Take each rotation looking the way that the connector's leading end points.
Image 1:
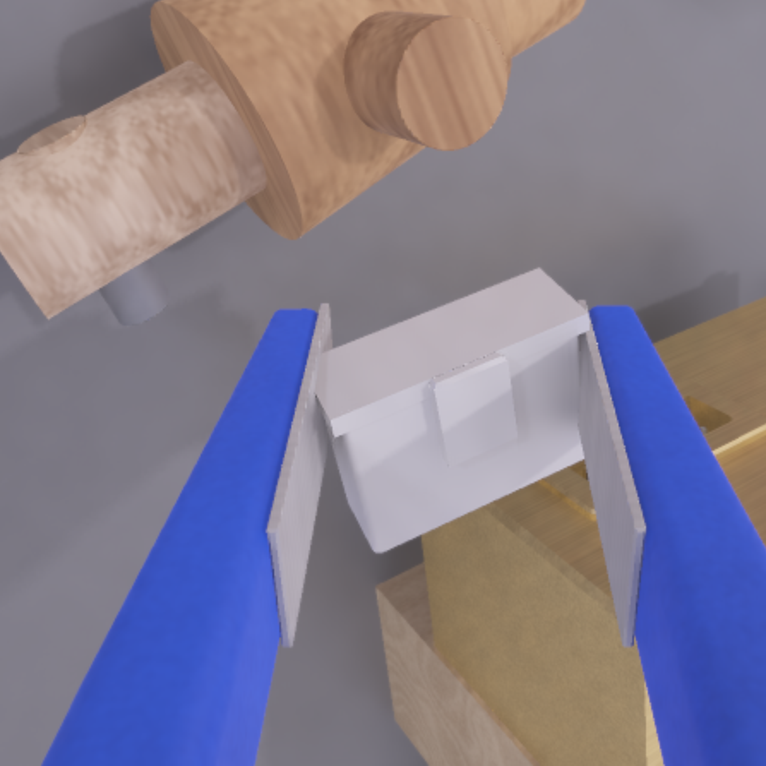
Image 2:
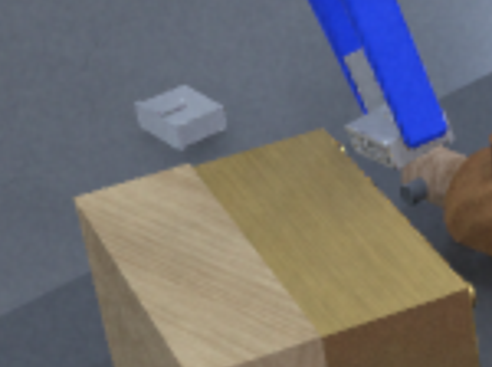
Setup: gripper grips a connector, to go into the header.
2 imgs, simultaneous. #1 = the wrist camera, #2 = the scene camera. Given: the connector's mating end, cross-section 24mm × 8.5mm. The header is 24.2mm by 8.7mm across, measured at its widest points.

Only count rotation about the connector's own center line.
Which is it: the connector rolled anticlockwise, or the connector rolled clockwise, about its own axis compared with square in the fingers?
Anticlockwise
